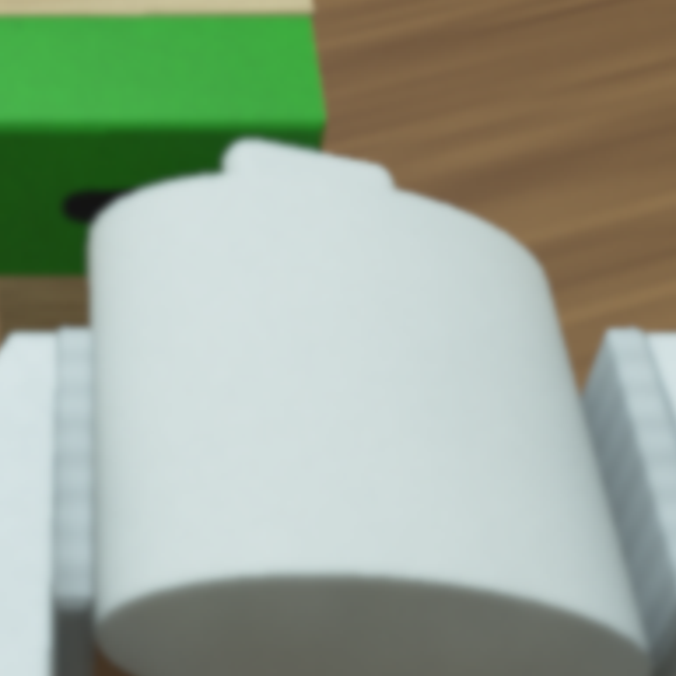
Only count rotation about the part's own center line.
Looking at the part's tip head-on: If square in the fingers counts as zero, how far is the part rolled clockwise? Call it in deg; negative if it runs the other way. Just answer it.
-15

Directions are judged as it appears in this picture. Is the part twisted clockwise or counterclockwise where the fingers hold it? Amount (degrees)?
15° clockwise
